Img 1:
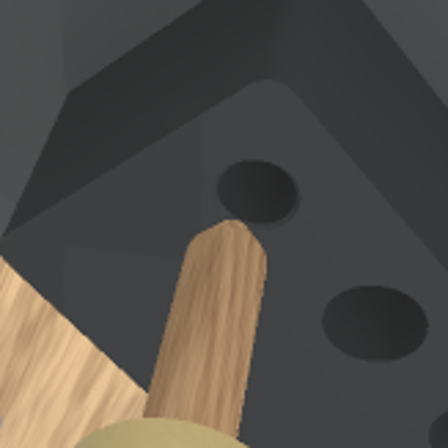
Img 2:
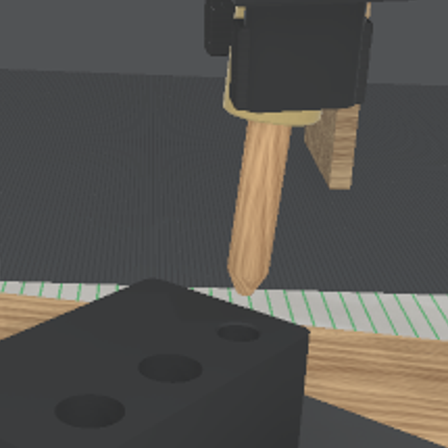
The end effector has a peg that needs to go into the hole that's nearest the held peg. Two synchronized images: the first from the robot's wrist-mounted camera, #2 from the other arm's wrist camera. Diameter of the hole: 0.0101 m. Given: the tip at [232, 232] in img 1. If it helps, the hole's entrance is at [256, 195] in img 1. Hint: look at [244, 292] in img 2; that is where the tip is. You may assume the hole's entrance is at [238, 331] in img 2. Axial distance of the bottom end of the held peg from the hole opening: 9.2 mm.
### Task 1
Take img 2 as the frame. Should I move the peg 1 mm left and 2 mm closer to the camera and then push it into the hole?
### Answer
No. Swing the peg's tail end 4° left, pivoting on its tip. Then make that move, and push it straight in.
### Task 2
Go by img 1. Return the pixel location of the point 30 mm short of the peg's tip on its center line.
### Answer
[194, 405]
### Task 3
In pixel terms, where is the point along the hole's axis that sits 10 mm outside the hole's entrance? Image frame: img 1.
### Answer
[244, 246]
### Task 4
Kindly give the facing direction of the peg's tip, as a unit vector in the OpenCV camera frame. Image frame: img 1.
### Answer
[0.17, -0.60, 0.78]
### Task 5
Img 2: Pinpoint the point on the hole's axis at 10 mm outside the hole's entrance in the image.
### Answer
[241, 292]
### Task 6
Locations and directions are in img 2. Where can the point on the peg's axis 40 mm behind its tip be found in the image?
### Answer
[269, 124]
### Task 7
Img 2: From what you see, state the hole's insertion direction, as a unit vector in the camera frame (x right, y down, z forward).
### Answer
[-0.04, 0.92, 0.39]
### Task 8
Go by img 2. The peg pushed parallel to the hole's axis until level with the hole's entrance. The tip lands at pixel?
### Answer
[241, 328]
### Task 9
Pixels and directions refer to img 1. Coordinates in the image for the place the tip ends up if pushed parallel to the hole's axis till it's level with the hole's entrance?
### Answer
[243, 186]
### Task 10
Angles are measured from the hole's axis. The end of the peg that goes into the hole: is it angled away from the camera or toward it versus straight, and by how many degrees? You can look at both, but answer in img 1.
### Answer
Away from the camera, 4°
